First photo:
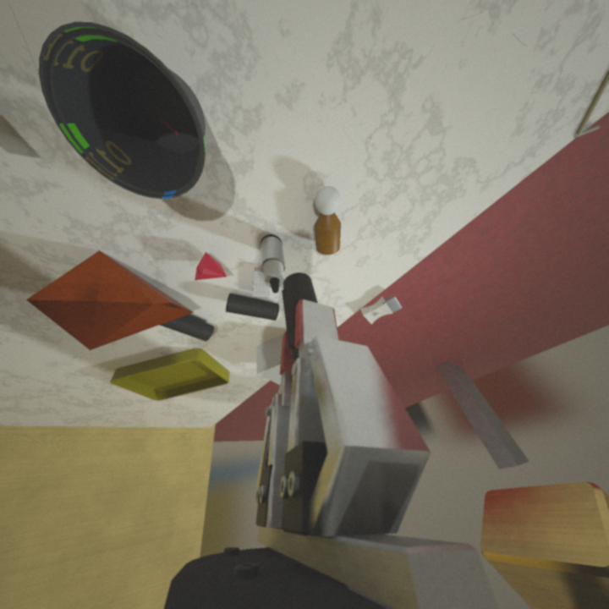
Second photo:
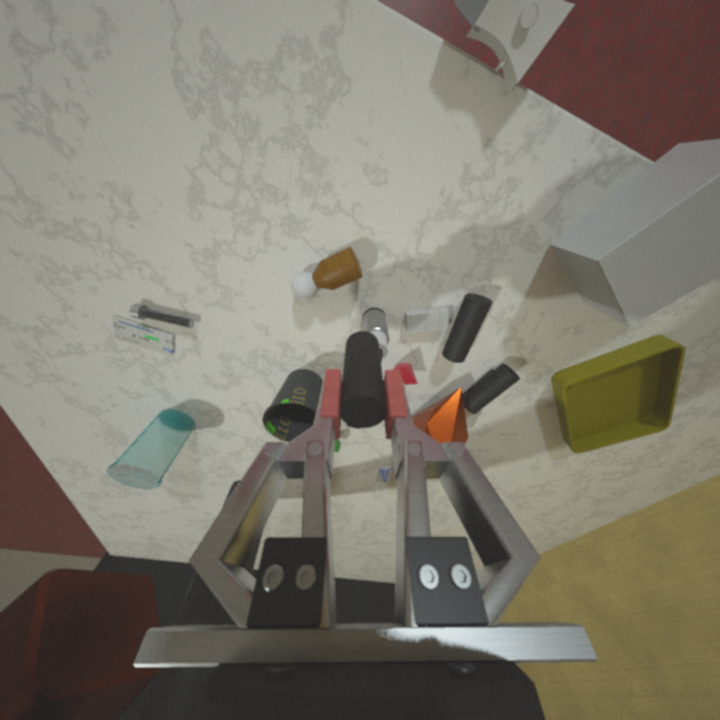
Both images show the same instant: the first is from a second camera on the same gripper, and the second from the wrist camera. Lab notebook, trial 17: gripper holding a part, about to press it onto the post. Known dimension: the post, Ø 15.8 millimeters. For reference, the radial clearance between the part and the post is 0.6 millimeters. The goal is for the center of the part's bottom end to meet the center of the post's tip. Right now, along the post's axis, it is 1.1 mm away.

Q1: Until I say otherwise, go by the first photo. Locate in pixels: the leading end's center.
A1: (297, 283)
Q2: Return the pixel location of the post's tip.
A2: (275, 290)
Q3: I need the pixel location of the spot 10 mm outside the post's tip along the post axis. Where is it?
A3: (276, 301)
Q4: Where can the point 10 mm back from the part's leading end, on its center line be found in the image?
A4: (299, 293)
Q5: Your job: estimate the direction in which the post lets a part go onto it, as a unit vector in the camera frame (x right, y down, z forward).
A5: [-0.15, -0.73, 0.67]
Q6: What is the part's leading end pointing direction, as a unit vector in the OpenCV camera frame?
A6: [-0.16, -0.73, 0.67]
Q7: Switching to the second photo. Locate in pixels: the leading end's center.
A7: (362, 345)
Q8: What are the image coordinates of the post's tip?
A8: (378, 361)
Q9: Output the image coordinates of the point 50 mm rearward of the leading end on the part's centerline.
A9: (362, 406)
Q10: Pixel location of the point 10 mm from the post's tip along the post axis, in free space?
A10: (379, 371)
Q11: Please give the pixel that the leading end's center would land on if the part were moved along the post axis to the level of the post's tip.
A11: (362, 344)
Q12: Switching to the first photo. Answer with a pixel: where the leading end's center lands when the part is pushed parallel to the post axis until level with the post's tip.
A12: (297, 282)
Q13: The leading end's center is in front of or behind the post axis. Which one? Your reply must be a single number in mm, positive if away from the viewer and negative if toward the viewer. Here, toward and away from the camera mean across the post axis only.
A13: -4.9
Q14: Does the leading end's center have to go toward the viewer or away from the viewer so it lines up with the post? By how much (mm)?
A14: away, 4.9 mm
